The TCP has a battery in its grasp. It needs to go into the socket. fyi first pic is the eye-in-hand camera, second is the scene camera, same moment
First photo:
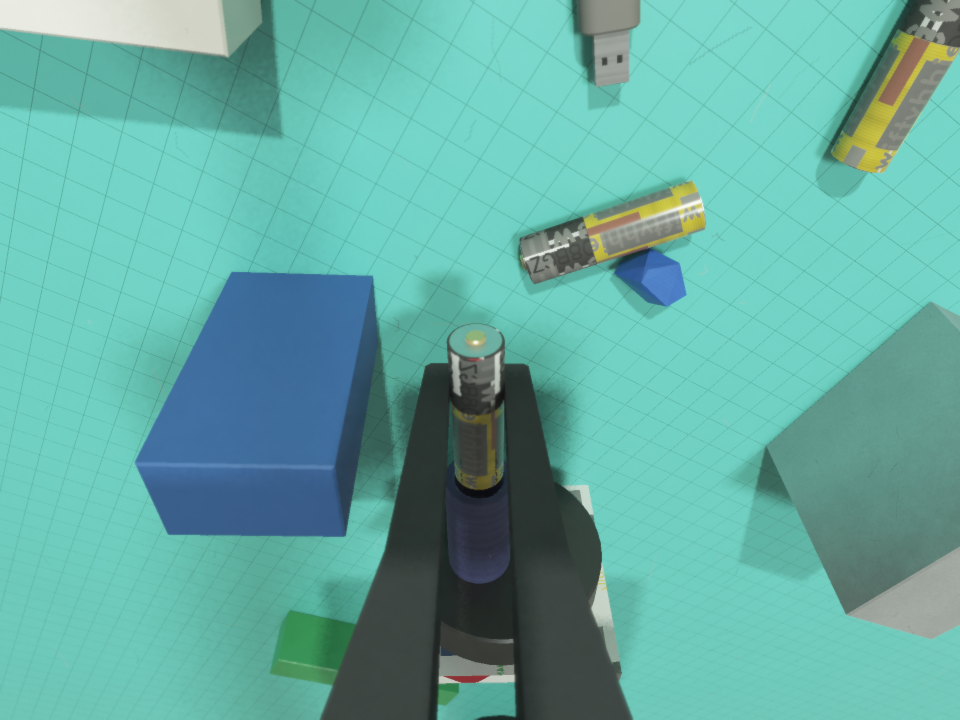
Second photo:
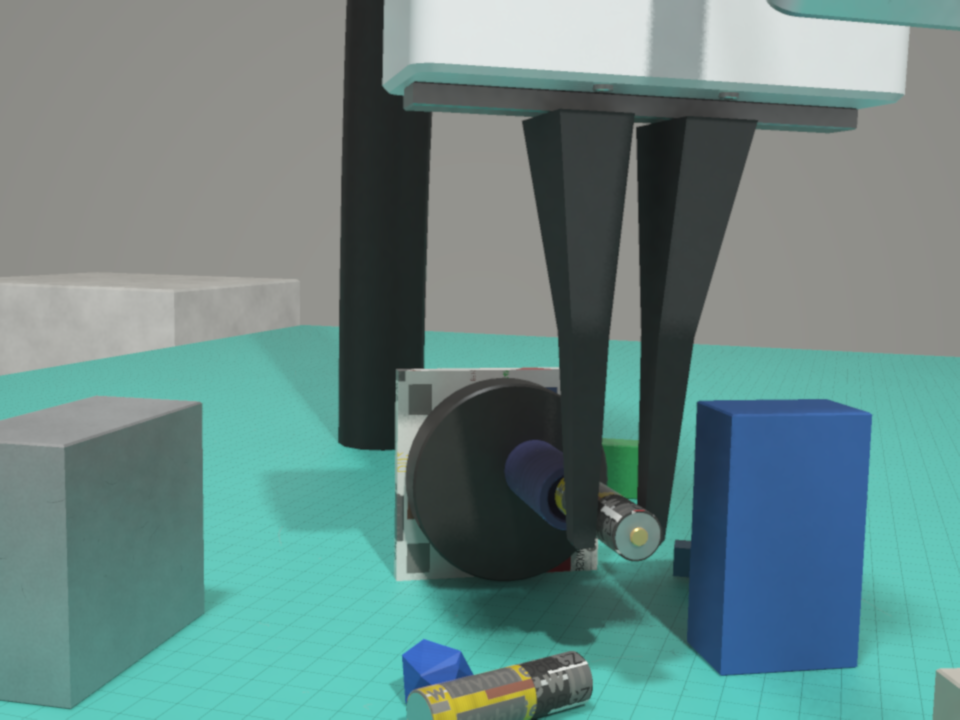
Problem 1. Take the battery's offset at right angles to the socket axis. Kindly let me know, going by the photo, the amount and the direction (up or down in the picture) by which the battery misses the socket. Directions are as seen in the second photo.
Up, 3 mm
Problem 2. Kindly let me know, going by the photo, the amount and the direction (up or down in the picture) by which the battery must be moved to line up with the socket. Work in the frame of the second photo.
Down, 3 mm
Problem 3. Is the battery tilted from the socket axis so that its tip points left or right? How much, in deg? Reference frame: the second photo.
1° left
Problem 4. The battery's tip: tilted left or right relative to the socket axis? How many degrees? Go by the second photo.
1° left
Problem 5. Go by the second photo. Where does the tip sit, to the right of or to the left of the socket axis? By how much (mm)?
0 mm
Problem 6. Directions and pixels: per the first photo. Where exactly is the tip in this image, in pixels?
(479, 471)
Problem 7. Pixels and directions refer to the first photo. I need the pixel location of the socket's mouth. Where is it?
(479, 477)
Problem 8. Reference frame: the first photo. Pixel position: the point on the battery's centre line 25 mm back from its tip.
(477, 411)
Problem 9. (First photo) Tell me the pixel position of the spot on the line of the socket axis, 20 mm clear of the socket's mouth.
(479, 431)
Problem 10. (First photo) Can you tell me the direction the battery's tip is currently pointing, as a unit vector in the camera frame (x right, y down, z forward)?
[0.02, 0.75, 0.66]
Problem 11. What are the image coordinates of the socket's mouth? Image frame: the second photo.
(570, 498)
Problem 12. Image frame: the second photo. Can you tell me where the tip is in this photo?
(576, 494)
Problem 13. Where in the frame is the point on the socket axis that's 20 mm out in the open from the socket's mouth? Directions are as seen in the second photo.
(591, 513)
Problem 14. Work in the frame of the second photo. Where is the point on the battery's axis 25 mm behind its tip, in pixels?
(605, 513)
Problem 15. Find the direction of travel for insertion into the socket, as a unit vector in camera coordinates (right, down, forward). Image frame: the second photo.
[-0.23, -0.12, 0.97]
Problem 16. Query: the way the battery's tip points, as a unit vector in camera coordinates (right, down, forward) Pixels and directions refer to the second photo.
[-0.25, -0.11, 0.96]
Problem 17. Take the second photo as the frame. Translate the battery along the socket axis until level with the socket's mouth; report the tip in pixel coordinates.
(571, 490)
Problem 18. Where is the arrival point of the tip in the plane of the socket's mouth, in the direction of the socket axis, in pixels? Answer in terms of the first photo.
(479, 483)
